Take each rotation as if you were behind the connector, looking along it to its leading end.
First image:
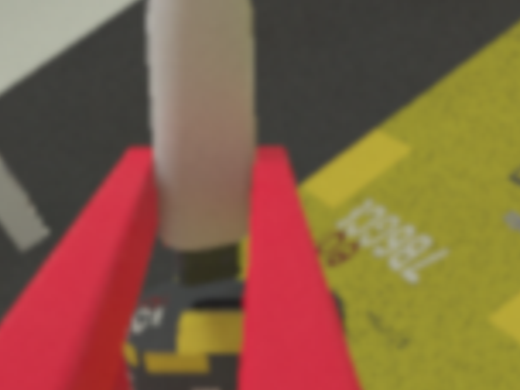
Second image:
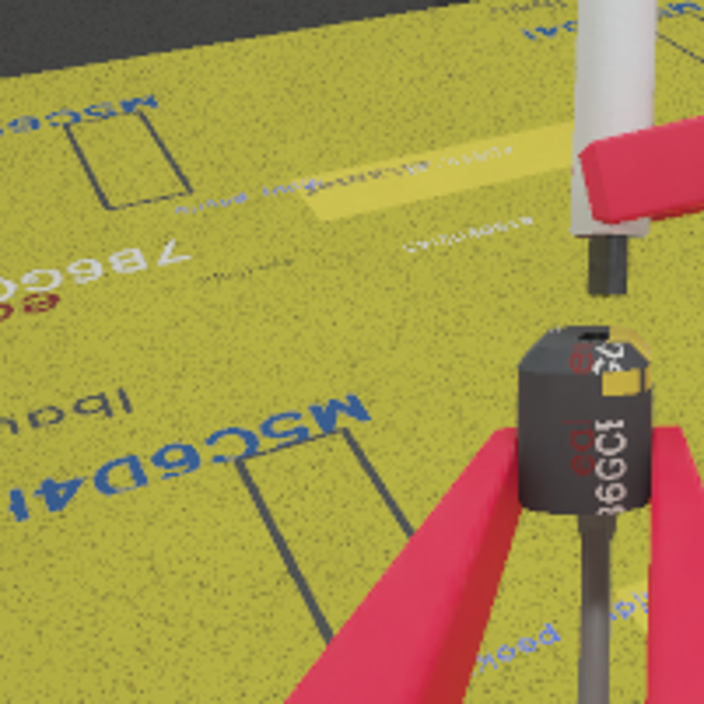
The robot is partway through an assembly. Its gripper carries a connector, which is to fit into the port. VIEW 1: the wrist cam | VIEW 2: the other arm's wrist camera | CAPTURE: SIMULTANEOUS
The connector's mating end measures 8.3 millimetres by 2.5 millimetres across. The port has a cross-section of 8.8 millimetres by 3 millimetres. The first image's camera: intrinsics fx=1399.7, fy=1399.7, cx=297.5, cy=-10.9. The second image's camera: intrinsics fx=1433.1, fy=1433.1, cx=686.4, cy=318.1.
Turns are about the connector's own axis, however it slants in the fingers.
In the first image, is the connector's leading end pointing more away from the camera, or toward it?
Away
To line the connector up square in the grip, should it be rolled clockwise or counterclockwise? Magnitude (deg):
Clockwise, 17.4°
